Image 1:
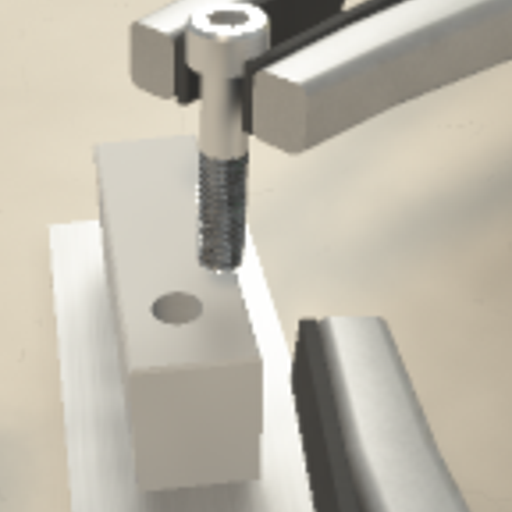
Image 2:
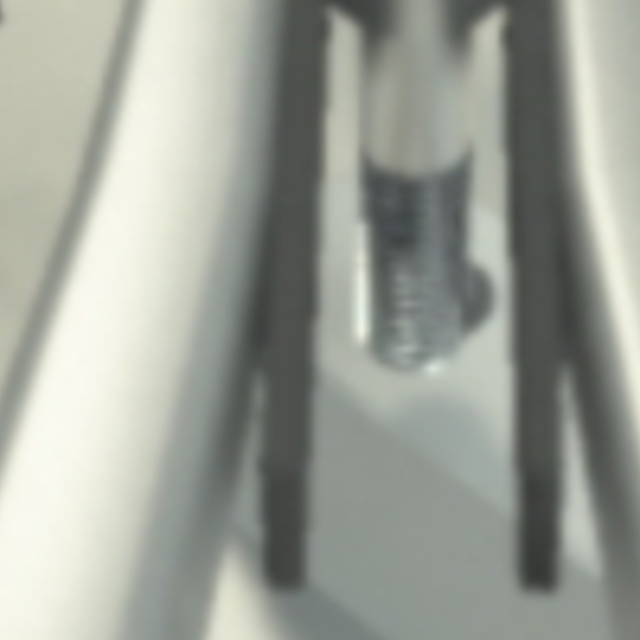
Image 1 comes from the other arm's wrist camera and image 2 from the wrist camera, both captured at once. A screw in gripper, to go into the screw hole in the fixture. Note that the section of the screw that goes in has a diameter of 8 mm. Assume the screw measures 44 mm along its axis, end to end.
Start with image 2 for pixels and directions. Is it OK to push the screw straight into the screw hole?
No. Swing the screw's top 2° further from the camera, pivoting on its bottom. Shift the screw 2.0 mm to the right and 8.7 mm further from the camera. Then push it straight in.
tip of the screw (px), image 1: [220, 260]
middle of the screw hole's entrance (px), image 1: [177, 308]
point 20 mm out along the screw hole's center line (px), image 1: [173, 209]
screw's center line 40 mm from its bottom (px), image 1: [227, 40]
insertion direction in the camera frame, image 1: [0.08, 0.82, 0.57]
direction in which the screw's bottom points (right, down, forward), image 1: [0.04, 0.83, 0.56]
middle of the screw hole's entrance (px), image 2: [440, 295]
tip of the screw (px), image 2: [413, 332]
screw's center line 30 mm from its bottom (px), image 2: [415, 45]
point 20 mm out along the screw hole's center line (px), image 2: [447, 112]
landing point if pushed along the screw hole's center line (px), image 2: [412, 386]
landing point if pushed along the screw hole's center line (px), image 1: [221, 289]
